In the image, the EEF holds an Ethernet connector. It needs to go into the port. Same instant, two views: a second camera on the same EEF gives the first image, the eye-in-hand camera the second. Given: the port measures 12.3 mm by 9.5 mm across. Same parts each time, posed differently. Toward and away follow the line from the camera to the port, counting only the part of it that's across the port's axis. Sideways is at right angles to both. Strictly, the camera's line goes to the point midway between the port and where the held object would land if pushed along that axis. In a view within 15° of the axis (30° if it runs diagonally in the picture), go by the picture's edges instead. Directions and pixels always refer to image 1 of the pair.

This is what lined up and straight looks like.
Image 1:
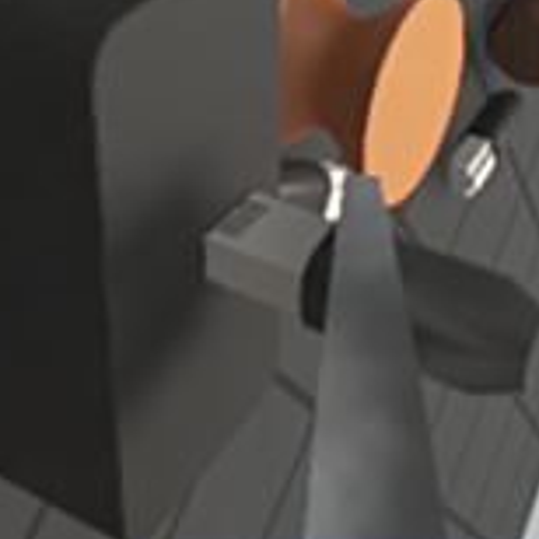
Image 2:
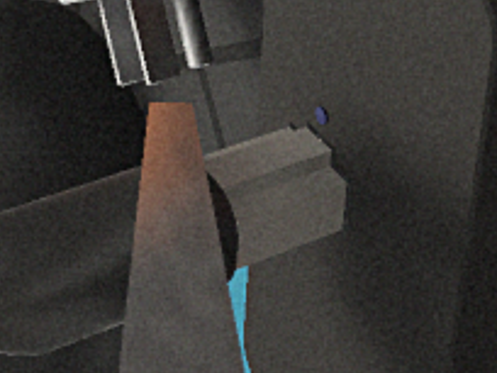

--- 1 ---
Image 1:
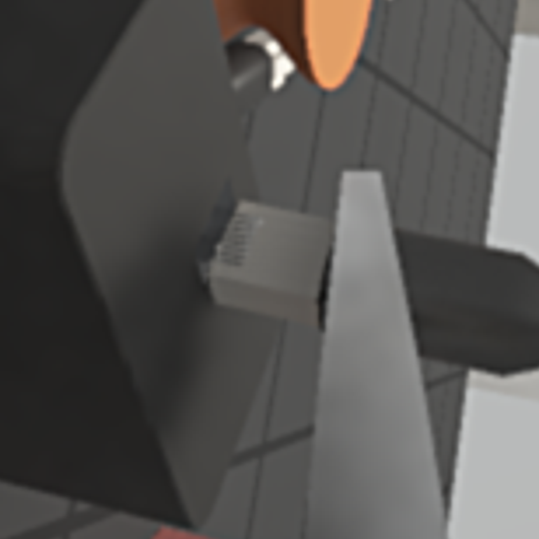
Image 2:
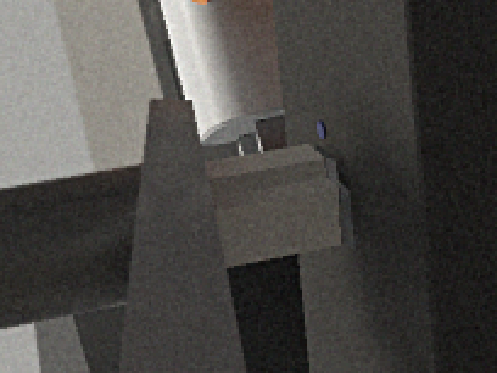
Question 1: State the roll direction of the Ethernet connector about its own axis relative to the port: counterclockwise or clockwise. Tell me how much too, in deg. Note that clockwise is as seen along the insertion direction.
2° counterclockwise
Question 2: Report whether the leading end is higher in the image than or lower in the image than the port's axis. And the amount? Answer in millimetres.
2.4 mm lower
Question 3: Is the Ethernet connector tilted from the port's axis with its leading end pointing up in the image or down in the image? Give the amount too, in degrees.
2° up
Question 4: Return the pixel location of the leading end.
[226, 250]
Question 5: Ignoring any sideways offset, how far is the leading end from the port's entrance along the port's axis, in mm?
1.8 mm

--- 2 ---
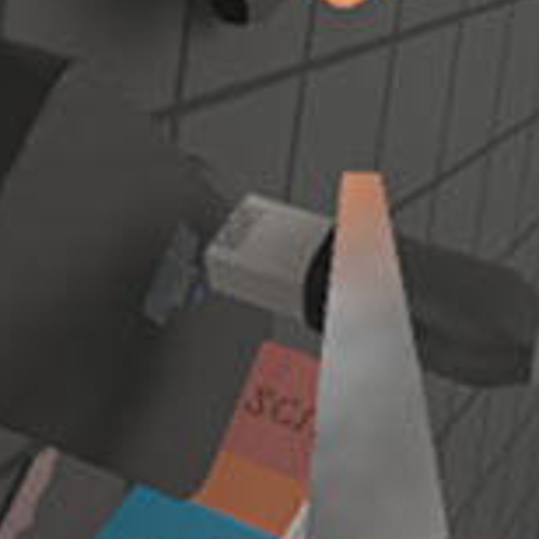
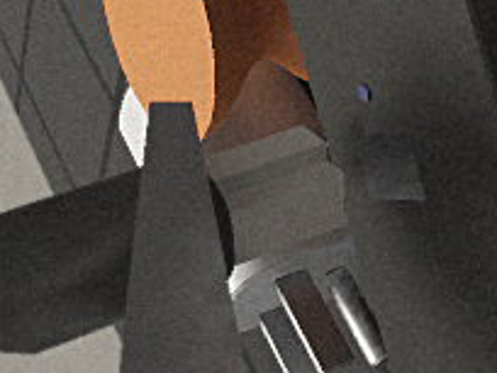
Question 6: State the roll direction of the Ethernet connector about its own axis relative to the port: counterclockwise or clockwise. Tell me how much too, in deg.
26° clockwise
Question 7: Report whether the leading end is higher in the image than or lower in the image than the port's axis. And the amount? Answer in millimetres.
6.4 mm higher
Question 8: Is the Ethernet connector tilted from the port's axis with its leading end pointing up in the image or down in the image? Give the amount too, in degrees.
0°
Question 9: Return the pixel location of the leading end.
[228, 239]
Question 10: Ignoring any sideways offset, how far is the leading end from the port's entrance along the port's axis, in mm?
5.5 mm
